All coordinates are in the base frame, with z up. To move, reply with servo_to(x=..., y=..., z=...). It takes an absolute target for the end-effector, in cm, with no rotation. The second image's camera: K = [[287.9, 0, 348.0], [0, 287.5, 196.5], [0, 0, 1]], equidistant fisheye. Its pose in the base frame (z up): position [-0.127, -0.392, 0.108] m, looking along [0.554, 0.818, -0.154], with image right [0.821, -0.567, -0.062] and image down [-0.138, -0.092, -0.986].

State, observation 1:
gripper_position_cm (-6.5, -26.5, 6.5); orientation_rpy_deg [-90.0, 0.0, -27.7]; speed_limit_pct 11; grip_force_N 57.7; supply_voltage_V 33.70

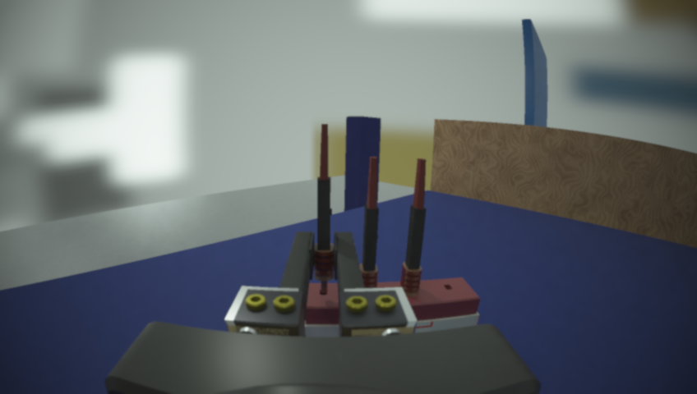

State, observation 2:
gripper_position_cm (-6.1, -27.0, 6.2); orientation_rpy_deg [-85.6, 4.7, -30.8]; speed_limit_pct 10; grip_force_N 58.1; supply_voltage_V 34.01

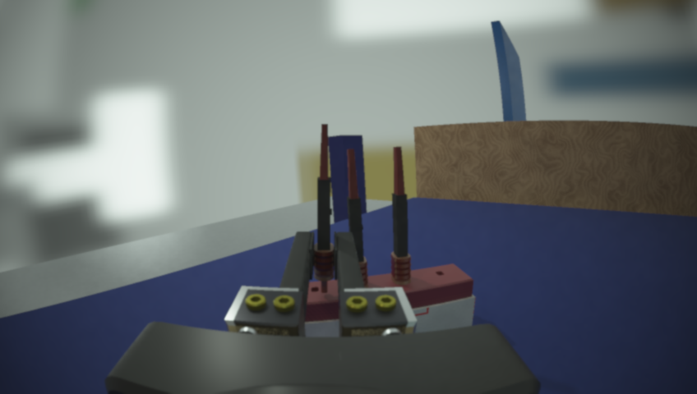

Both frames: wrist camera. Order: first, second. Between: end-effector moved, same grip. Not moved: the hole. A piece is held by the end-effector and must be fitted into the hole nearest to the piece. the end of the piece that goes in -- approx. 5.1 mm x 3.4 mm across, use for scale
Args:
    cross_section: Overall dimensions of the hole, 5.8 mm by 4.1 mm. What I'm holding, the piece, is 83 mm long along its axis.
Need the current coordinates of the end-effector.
(-6.1, -27.0, 6.2)
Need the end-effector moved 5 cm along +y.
servo_to(x=-6.1, y=-22.0, z=6.2)
